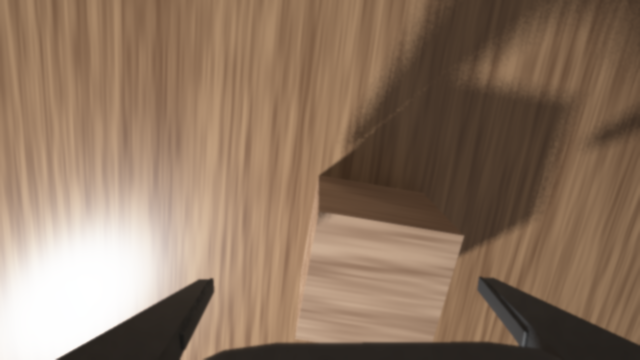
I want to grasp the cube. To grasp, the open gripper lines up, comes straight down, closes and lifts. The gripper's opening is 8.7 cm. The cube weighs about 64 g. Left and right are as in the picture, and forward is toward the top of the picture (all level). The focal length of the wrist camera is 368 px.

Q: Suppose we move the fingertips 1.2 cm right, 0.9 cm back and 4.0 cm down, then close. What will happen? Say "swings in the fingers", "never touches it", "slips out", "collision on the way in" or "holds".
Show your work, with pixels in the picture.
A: Open fingertips: (266, 255) and (463, 254)
Their height above the table: 0.9 cm
Way in: clear.
The fingers overlap it by 3.9 cm from their tips.
Width at the pads: 4.8 cm
Once gripped, the pads press on it about 10° from head-on.
Weight: about 64 g
Center of mass: (367, 256), 0.6 cm horizontally from the middle of where it's gripped
The pads can hold that.
Answer: holds

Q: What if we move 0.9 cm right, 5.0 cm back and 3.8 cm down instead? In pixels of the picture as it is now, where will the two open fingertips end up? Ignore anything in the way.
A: (264, 337) and (451, 336)

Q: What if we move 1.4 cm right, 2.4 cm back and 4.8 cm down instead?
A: (275, 277) and (459, 276)

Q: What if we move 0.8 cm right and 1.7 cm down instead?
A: (248, 260) and (480, 259)

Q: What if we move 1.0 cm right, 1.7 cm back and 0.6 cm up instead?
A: (242, 339) and (508, 337)

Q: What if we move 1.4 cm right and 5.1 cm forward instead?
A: (248, 130) and (542, 129)
